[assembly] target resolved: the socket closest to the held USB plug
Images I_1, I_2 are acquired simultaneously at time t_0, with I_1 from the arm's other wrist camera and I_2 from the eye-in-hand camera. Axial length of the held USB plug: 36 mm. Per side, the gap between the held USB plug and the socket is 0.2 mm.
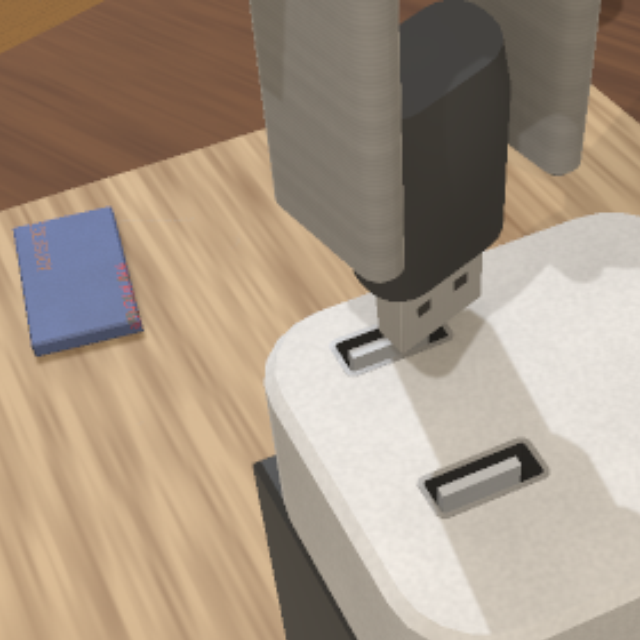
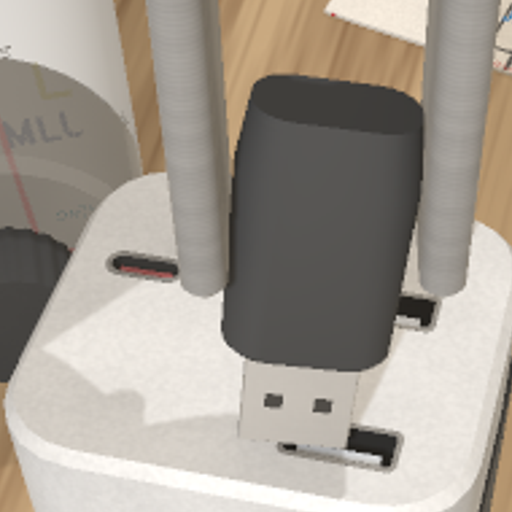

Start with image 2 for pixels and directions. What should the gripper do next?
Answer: Tilt the held USB plug's rear end 8° left and 7° towards the camera, pivoting on its leading end. Turn it 13° clockwise, as seen from its rear end. Shift the held USB plug 5.4 mm right and 0.6 mm towards the camera. Then push it straight in.
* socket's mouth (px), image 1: (391, 340)
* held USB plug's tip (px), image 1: (430, 313)
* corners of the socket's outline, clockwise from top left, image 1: (333, 344), (430, 309), (449, 336), (352, 373)
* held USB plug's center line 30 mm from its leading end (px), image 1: (424, 115)
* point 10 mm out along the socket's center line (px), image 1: (389, 272)
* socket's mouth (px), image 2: (340, 442)
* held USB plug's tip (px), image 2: (292, 432)
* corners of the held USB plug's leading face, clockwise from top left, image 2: (239, 413), (345, 424), (346, 450), (238, 440)
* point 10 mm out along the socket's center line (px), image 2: (341, 376)
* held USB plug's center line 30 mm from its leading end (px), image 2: (328, 174)
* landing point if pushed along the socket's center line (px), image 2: (292, 439)
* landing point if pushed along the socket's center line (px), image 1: (430, 320)
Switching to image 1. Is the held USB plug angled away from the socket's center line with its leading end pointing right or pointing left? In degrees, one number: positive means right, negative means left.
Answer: 1
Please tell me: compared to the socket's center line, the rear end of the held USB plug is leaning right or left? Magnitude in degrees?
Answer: left, 1°
